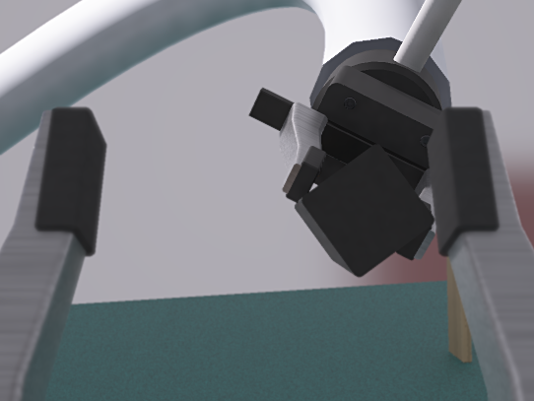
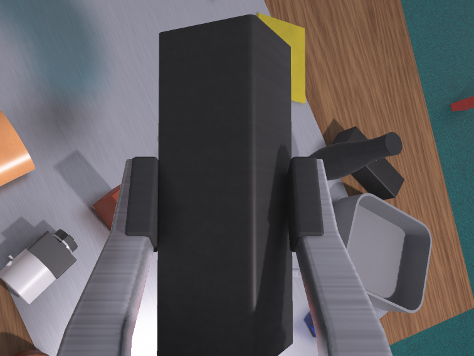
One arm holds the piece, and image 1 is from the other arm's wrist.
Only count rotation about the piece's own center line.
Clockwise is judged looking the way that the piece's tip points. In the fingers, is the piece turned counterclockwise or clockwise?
Counterclockwise
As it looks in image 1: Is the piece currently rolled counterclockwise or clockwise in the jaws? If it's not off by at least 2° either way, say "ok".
Clockwise
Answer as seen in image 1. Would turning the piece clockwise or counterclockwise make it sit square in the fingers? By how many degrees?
Counterclockwise, 27°
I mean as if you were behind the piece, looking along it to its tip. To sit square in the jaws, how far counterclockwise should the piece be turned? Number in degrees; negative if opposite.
-27
